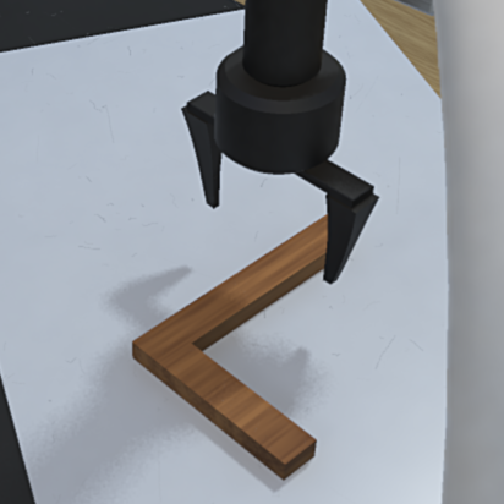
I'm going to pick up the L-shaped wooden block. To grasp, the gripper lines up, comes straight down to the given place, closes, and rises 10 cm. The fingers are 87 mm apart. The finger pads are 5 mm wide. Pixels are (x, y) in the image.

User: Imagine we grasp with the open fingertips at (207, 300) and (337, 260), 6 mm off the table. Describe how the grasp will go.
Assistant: A finger hits the L-shaped wooden block on the way in.
